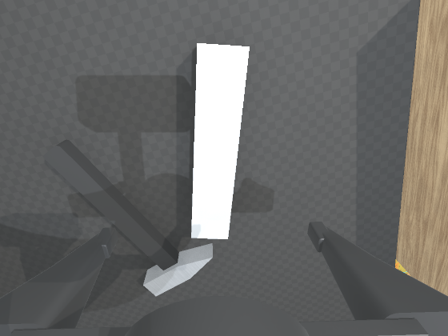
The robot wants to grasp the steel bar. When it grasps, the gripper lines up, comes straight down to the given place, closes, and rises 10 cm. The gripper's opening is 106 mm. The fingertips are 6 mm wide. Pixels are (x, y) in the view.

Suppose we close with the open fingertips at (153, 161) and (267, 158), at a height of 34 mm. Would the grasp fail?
Yes.
